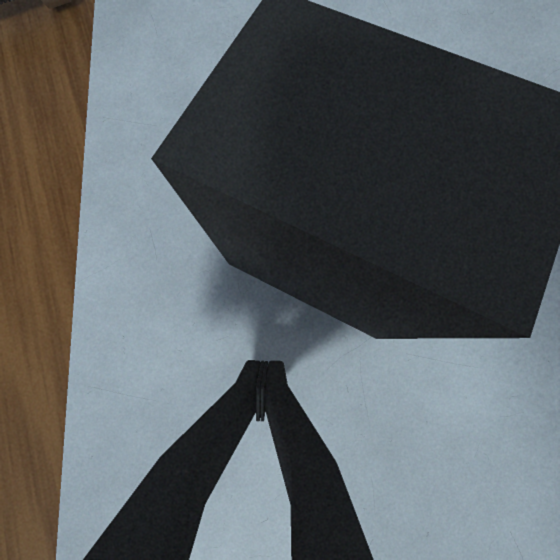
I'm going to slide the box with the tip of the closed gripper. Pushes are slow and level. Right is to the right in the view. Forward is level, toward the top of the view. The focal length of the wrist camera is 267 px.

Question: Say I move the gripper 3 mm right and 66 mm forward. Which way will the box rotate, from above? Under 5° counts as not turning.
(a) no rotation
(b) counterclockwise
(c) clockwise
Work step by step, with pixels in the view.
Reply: The push goes from [264, 374] to [271, 253].
In the view, it goes mostly up.
The center of mass is at [339, 217]. Projected to the push's height, it's at [326, 247].
The push's line passes left of the center of mass.
Pushing up, left of the center of mass, turns it clockwise.
Answer: c
